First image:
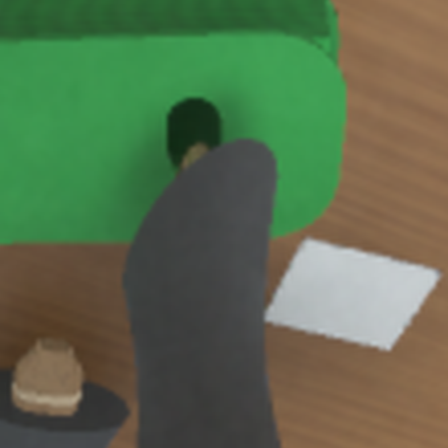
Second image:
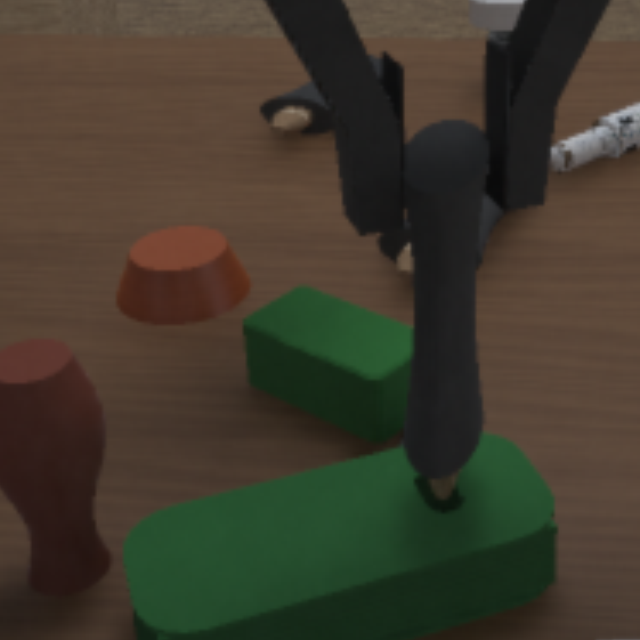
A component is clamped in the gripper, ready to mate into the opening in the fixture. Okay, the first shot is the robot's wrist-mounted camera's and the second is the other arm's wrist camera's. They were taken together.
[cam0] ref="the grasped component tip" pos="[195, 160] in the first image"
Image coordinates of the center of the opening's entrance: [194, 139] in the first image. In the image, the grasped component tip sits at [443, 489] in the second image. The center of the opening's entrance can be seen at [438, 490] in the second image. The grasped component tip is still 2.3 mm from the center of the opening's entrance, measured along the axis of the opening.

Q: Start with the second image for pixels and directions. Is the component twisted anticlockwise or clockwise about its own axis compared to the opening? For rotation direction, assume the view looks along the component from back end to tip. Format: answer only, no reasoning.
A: clockwise

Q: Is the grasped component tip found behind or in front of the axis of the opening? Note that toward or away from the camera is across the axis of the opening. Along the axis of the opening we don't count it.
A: in front

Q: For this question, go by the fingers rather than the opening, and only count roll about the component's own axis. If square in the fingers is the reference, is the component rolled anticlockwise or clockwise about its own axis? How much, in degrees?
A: 28° clockwise

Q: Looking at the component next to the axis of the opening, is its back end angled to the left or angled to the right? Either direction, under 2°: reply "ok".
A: ok
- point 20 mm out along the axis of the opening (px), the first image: [192, 217]
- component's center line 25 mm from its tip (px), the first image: [196, 262]
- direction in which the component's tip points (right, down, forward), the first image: [0.04, -0.79, 0.62]
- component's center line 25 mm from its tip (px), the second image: [444, 400]
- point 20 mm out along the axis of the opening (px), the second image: [437, 421]
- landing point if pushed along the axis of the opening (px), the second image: [443, 497]
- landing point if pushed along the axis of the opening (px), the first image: [195, 152]

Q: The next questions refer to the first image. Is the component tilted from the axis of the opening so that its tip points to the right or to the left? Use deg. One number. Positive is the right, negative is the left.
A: -1
